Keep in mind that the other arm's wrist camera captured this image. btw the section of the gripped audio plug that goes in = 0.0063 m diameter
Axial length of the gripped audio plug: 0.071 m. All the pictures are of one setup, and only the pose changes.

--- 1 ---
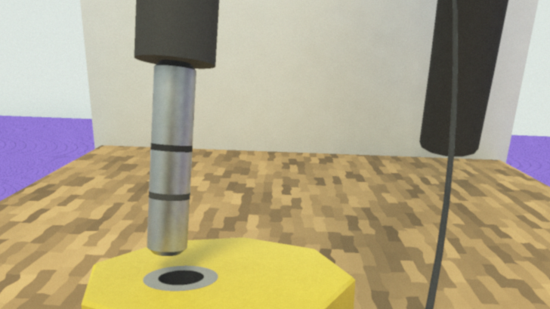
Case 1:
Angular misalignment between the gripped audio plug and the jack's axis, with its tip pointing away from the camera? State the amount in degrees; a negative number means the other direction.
-0.4
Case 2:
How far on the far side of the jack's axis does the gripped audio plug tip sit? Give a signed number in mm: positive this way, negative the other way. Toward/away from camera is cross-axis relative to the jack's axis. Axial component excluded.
4
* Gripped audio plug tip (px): [167, 252]
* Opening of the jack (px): [181, 277]
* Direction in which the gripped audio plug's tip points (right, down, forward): [-0.08, 0.99, 0.13]

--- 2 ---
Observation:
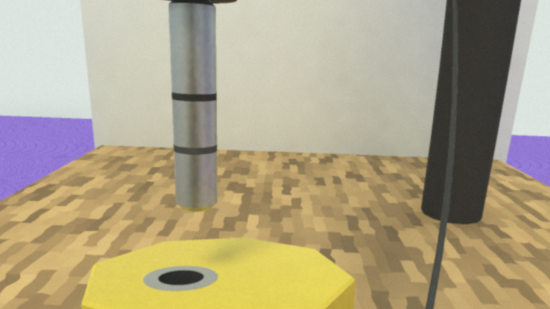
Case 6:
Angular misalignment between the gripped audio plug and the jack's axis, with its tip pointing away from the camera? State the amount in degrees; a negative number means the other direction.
8.2
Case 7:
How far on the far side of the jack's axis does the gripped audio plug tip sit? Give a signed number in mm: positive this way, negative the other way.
1
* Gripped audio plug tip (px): [196, 207]
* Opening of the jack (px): [181, 277]
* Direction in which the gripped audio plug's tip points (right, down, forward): [-0.04, 0.96, 0.29]

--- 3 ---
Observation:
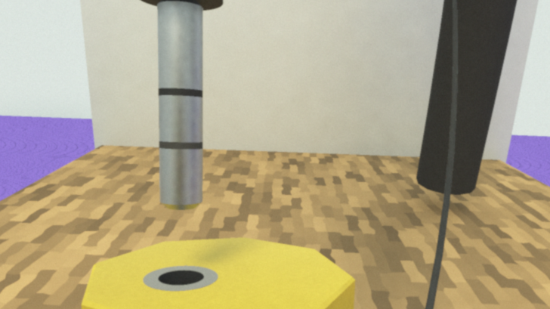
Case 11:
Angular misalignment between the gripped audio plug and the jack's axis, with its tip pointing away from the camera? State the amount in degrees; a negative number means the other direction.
0.0
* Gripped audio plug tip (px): [181, 207]
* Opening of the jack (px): [181, 277]
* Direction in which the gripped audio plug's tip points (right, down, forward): [-0.03, 0.99, 0.15]

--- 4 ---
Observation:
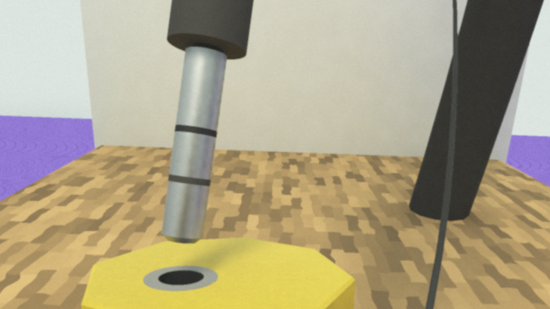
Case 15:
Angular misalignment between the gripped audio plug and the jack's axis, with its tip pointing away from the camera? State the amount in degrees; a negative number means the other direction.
-5.9
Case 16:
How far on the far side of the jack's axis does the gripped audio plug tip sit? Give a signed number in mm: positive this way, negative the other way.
0
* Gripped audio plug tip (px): [181, 240]
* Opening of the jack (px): [181, 277]
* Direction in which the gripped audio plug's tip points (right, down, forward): [-0.14, 0.99, 0.02]

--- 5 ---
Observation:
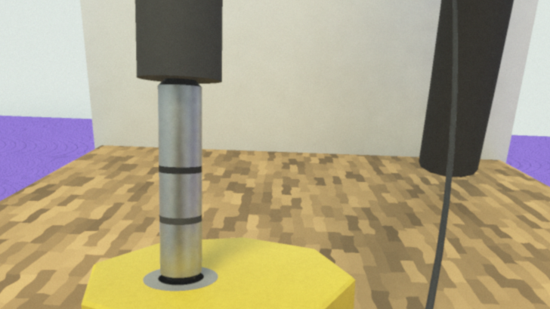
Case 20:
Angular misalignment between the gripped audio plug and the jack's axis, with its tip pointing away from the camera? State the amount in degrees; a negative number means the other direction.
0.0
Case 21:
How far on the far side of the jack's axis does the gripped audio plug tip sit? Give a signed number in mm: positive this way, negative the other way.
0
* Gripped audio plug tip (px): [181, 276]
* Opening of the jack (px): [181, 277]
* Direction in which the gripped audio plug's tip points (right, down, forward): [-0.03, 0.99, 0.15]

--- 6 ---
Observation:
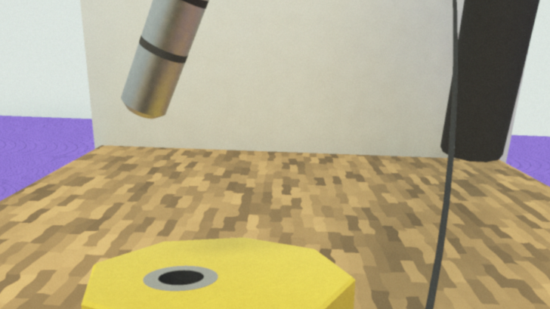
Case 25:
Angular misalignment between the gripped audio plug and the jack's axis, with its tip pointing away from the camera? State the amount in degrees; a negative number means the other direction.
23.3
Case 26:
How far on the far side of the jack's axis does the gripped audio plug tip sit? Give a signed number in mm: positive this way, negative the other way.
-1
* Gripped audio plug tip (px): [141, 110]
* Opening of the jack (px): [181, 277]
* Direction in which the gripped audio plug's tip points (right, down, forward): [-0.44, 0.80, 0.40]
